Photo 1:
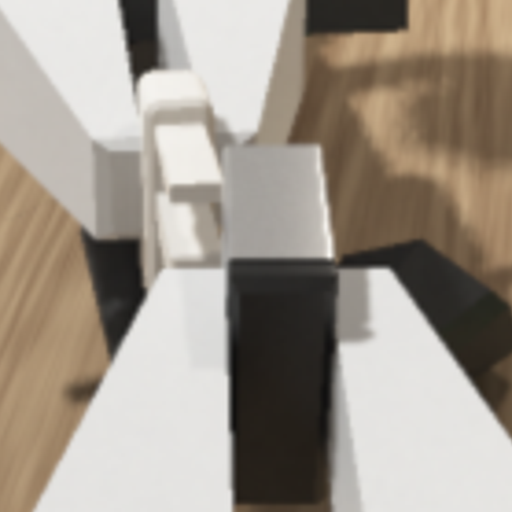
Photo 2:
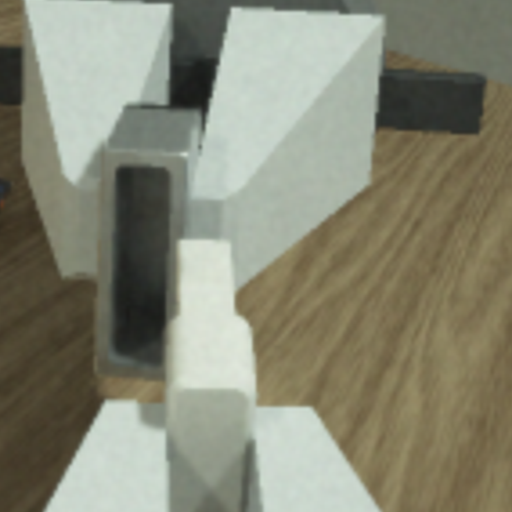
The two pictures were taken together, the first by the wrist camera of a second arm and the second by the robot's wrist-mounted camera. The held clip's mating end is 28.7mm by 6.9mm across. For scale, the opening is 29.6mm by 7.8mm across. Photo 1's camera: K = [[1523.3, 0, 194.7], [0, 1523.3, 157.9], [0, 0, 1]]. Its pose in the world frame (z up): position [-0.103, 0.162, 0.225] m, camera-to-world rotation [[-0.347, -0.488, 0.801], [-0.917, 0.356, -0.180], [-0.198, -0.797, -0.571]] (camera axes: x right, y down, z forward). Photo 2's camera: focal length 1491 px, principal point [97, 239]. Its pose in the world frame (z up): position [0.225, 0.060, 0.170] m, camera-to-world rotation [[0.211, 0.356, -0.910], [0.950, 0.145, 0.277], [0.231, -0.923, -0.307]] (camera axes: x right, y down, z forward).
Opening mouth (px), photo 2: [139, 269]
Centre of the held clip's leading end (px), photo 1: [197, 275]
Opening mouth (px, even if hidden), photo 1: [268, 257]
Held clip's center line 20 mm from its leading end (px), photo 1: [182, 214]
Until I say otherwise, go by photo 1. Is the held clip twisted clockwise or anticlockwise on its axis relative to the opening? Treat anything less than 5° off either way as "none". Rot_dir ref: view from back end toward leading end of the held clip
none
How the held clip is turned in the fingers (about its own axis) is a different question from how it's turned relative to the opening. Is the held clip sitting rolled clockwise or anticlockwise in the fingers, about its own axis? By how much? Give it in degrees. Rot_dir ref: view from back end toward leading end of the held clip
0.0°
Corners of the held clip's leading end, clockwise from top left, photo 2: [177, 239], [230, 241], [219, 399], [170, 398]
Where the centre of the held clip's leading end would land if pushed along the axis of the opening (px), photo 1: [197, 293]
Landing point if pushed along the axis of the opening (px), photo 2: [201, 312]
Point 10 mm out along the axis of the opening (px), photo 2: [130, 295]
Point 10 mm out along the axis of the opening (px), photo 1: [265, 211]
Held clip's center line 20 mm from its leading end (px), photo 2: [203, 412]
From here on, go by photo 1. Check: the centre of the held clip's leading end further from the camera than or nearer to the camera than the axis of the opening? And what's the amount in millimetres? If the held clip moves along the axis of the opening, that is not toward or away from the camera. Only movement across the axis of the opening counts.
5.2 mm further
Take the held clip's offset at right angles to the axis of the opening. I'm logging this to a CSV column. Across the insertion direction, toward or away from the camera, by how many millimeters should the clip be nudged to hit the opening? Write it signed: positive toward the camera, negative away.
5.2
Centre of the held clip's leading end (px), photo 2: [199, 322]
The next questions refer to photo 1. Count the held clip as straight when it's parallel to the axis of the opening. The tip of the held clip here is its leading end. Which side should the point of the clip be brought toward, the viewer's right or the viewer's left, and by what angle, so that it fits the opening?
The viewer's left, 6.6°
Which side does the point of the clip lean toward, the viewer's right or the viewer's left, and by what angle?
The viewer's right, 6.6°
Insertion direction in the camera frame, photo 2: [0.14, -0.33, 0.93]
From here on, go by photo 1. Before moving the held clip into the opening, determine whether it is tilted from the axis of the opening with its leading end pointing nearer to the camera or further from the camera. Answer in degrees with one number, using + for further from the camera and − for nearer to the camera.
-11.2
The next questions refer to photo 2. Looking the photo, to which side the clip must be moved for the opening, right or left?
Left
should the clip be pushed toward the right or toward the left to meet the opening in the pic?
toward the left
